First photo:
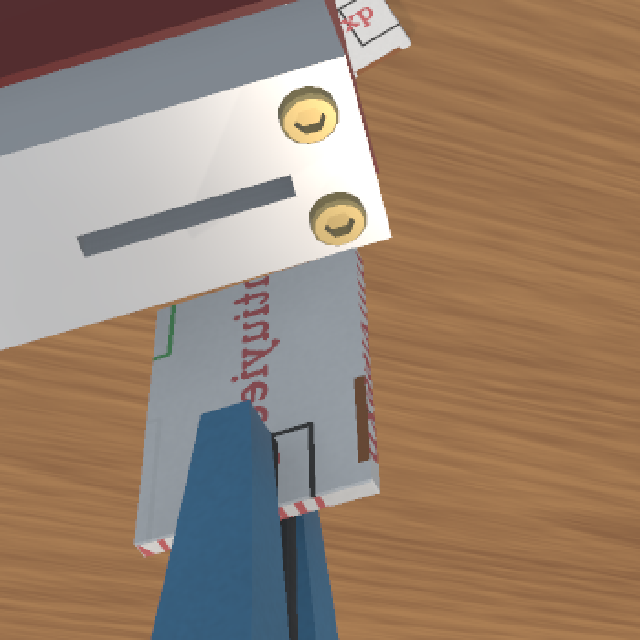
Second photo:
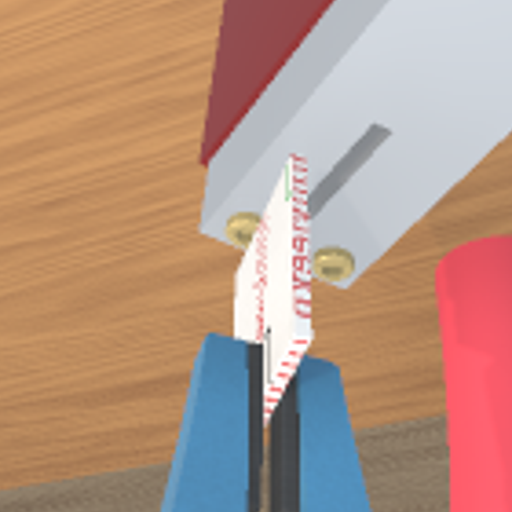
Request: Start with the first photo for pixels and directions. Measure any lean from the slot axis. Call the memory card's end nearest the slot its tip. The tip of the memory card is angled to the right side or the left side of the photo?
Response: It is angled to the right side.

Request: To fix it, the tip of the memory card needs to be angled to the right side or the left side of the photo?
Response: It needs to be angled to the left side.

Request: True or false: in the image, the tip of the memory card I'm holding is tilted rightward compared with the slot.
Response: True

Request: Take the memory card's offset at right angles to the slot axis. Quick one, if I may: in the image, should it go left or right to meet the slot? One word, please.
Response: left

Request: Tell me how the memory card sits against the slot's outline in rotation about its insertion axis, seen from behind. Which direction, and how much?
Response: Counterclockwise, 10 degrees

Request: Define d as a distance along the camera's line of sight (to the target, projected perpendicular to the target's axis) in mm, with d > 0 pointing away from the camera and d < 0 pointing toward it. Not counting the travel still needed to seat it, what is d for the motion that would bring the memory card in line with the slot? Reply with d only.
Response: -6

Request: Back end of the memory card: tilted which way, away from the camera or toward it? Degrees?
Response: Away from the camera, 2°

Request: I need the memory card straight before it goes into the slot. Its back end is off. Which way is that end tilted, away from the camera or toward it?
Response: Away from the camera.
